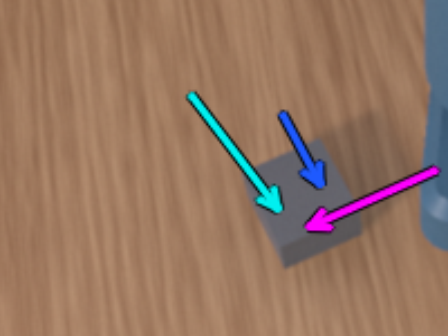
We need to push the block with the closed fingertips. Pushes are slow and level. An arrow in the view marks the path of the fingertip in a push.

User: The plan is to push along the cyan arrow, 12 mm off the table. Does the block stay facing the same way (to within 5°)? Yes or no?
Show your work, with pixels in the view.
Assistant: The push goes from (191, 95) to (277, 208).
In the view, it goes mostly down.
The center of mass is at (302, 203).
The push's line passes left of the center of mass.
Pushing down, left of the center of mass, turns it counterclockwise.
Answer: No
